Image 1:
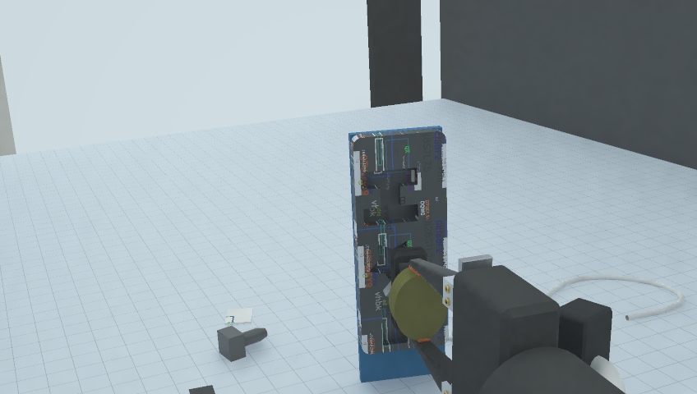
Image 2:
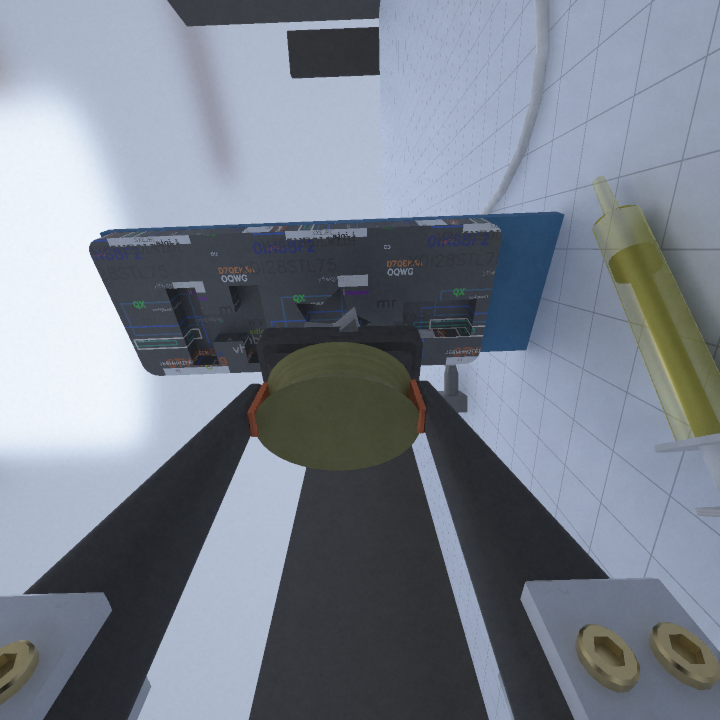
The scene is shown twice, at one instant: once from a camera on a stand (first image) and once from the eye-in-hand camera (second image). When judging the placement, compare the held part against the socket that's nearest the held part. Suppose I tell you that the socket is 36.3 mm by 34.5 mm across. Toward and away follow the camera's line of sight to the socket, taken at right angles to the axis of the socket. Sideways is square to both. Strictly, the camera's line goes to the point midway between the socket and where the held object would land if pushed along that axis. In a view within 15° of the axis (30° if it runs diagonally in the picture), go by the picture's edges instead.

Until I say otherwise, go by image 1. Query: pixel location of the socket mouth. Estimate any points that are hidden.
x=392, y=262

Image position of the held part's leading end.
x=404, y=281

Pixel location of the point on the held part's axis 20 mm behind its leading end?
x=411, y=291

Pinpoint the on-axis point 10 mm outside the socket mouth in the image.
x=395, y=266

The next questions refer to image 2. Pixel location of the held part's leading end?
x=342, y=342

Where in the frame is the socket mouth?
x=330, y=323

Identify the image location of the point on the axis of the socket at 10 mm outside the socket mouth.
x=329, y=334

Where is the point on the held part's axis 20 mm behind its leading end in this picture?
x=340, y=370

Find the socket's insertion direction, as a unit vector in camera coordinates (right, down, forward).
[-0.02, -0.55, 0.84]

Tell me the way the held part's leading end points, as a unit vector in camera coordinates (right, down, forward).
[-0.02, -0.55, 0.84]

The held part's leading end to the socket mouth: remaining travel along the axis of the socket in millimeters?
24.1 mm

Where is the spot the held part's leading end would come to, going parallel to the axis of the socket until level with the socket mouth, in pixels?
x=343, y=316

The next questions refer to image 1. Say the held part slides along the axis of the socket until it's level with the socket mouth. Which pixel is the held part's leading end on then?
x=397, y=269

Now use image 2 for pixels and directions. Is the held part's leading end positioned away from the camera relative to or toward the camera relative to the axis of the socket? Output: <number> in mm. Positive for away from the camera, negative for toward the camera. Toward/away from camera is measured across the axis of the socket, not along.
-4.3

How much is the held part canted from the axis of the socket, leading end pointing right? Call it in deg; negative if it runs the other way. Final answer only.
0

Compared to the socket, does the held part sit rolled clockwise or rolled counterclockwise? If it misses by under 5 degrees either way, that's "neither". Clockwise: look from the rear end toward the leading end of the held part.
neither
